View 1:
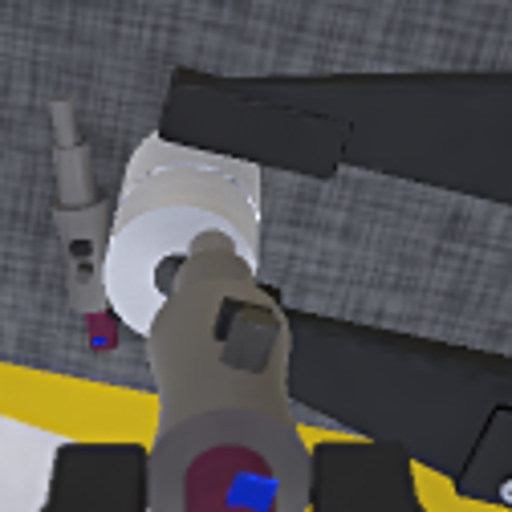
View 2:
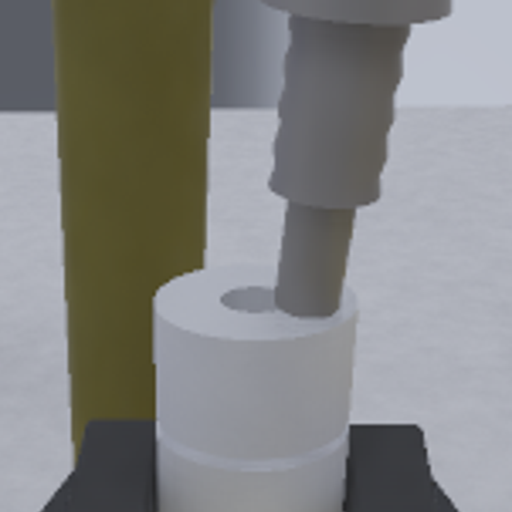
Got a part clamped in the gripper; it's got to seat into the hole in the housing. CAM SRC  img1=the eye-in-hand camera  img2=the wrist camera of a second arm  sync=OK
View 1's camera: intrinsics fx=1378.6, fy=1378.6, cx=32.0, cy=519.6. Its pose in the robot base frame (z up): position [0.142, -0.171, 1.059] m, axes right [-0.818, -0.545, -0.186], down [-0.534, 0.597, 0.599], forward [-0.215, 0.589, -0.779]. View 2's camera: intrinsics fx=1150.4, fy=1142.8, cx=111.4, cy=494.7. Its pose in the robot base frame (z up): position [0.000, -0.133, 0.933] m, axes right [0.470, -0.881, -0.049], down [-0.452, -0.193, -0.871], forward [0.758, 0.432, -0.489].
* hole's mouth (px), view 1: (179, 277)
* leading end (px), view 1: (211, 252)
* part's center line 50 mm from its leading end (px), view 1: (225, 440)
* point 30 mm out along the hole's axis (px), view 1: (162, 395)
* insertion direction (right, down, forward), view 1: [0.15, -0.60, 0.79]
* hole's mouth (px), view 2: (255, 299)
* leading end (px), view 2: (306, 305)
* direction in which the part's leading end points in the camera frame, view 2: [-0.04, 0.82, 0.57]
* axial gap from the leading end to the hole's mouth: 1 mm
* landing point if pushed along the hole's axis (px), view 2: (306, 311)
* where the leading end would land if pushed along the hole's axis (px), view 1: (211, 250)
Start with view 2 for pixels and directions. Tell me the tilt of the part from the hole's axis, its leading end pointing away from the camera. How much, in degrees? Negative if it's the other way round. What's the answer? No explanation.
+3
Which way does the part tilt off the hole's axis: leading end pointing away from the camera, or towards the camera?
away
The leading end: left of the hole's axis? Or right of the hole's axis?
right
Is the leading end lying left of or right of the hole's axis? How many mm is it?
right, 5 mm
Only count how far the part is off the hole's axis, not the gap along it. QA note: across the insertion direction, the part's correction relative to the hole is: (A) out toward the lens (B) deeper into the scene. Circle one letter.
B
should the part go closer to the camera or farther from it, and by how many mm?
farther from the camera, 3 mm
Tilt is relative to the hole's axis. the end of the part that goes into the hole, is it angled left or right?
left
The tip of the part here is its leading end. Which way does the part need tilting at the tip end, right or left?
Right
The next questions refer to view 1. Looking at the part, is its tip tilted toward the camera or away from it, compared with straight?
away
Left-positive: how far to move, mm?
4 mm
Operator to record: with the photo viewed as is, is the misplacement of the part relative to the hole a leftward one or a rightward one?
Rightward
